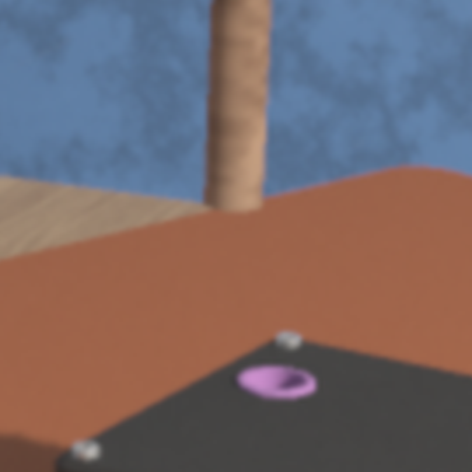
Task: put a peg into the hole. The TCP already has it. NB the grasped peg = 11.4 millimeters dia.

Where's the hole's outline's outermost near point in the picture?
(275, 389)
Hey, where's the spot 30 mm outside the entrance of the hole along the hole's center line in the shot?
(283, 236)
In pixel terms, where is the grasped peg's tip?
(232, 203)
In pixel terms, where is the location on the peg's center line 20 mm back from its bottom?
(236, 101)
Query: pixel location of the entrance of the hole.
(276, 379)
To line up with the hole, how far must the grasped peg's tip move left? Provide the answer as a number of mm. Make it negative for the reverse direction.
-10.2
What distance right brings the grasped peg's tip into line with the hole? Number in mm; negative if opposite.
10.2
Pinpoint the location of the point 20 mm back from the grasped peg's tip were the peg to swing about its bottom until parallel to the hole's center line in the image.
(236, 101)
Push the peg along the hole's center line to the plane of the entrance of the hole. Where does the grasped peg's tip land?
(224, 396)
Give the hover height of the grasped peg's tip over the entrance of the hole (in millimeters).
39.6
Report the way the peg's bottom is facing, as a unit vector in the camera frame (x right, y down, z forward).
[-0.02, 0.93, 0.37]
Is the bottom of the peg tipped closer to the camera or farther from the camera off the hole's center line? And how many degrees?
0 degrees
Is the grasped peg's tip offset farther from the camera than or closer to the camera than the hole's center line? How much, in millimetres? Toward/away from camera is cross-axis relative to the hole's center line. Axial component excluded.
12.0 mm closer
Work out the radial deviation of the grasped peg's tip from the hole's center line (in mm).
15.8
